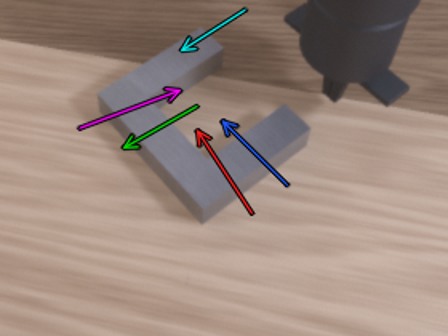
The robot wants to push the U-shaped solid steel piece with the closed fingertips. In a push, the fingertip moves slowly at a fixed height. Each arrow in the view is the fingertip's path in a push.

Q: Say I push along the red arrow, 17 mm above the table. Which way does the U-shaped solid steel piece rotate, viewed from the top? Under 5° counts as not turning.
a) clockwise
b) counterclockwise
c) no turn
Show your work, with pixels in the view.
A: The push goes from [252, 213] to [197, 131].
In the view, it goes mostly up.
The center of mass is at [191, 126]. Projected to the push's height, it's at [192, 121].
The push's line passes through the center of mass.
Pushing up, through the center of mass, slides it with almost no turn.
Answer: c
